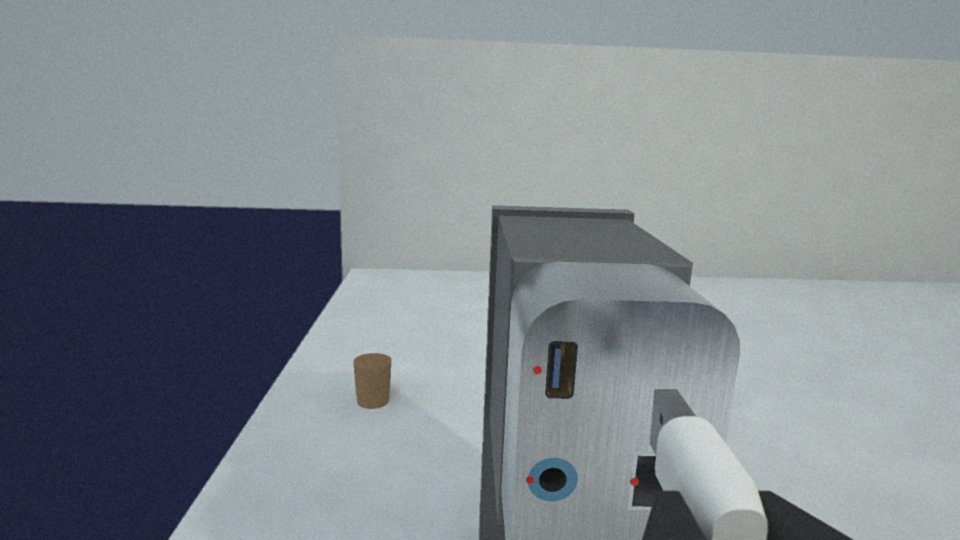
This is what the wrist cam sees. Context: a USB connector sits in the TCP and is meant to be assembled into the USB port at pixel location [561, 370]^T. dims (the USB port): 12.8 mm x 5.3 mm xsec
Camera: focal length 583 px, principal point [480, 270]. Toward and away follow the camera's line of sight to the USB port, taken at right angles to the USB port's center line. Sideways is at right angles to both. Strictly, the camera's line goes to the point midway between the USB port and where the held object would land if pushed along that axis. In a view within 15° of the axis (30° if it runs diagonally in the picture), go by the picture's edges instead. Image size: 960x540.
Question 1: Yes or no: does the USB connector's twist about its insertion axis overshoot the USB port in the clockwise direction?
No
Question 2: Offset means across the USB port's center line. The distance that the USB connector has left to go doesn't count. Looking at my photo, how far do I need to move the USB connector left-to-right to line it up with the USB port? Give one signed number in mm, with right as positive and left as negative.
-14.6 mm
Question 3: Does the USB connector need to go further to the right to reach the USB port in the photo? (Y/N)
N
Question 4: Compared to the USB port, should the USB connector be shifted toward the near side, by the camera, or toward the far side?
Toward the near side, 7.7 mm.
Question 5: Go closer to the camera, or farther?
Closer.
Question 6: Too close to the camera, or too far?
Too far.
